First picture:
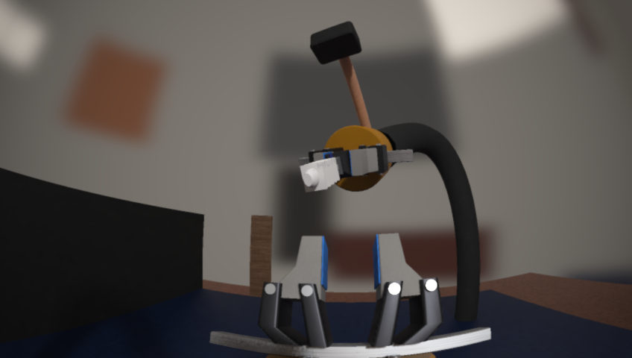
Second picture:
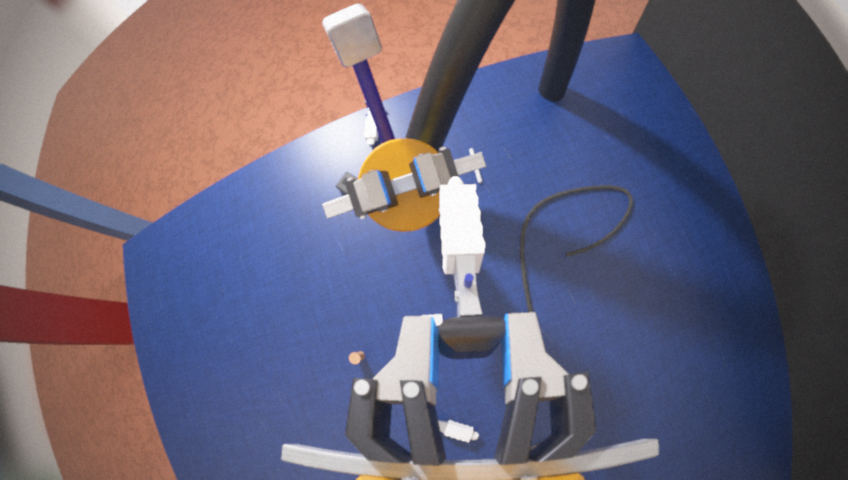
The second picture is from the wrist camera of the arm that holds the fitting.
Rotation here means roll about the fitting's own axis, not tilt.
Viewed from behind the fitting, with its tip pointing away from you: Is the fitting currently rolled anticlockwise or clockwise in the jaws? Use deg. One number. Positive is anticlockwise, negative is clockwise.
-6
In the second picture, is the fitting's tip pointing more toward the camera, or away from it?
Away
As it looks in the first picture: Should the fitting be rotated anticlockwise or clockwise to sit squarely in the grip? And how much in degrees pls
Clockwise, 6°
